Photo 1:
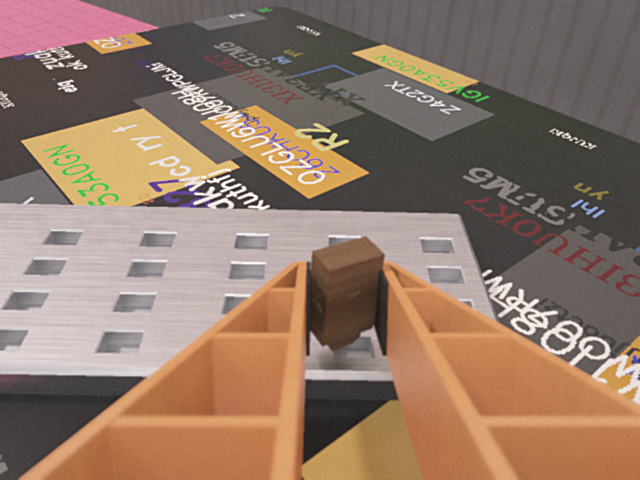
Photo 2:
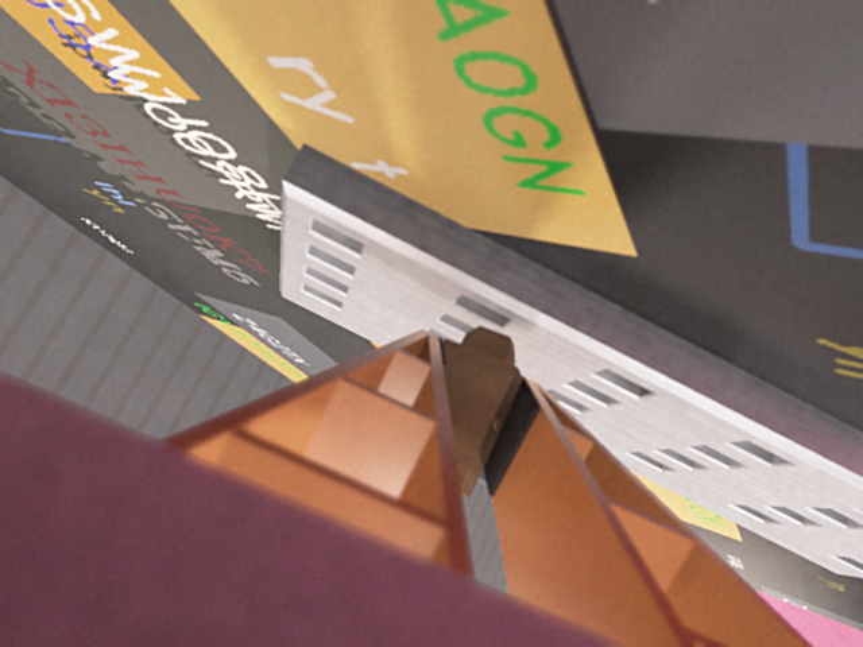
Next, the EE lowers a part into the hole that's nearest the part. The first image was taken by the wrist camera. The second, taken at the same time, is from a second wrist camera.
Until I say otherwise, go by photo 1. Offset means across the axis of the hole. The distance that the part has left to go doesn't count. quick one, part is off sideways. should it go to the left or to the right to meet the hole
to the right
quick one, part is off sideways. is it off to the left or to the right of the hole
to the left
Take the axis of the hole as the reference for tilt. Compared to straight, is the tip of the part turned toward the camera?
Yes
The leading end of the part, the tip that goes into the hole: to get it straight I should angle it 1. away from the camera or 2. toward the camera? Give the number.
1
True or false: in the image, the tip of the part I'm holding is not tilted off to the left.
False
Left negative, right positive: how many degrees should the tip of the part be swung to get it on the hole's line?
2°
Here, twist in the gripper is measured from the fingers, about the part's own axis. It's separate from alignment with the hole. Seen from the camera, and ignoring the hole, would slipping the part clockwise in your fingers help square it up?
Yes
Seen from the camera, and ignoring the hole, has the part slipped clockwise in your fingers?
No
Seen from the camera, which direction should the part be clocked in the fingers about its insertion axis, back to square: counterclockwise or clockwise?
clockwise
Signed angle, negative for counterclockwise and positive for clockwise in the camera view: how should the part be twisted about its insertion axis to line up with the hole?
28°
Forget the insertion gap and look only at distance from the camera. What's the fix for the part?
Move it away from the camera.
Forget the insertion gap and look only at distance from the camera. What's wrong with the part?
Too close to the camera.
